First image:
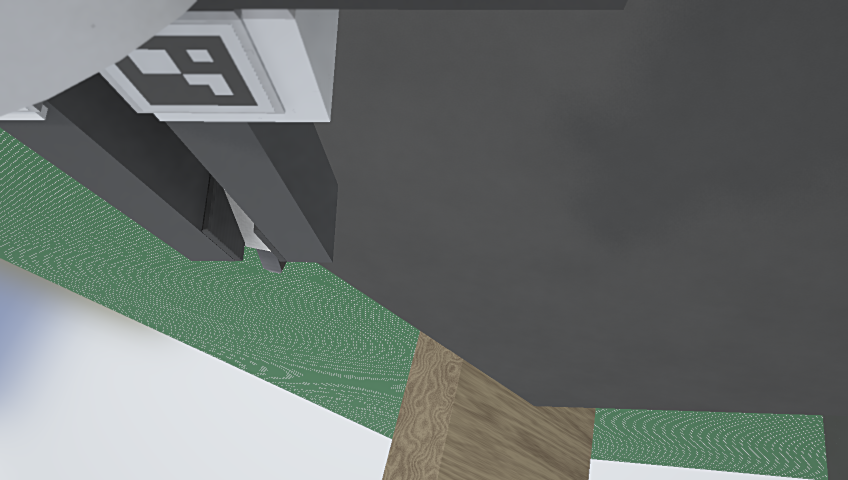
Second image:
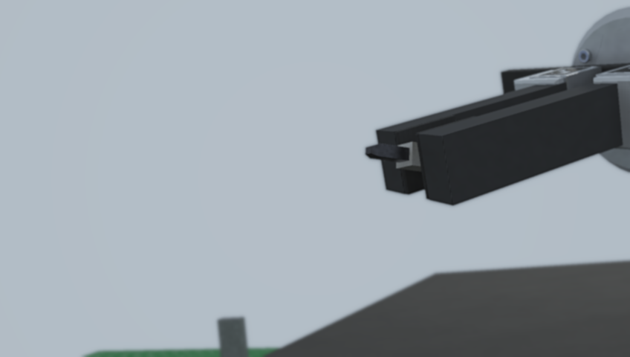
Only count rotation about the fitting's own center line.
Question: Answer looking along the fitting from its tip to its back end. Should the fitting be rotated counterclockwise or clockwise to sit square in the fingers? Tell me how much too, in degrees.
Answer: Clockwise, 12°

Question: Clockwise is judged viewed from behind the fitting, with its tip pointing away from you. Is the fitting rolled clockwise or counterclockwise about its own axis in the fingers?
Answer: Clockwise

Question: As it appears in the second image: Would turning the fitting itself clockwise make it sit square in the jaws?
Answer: Yes
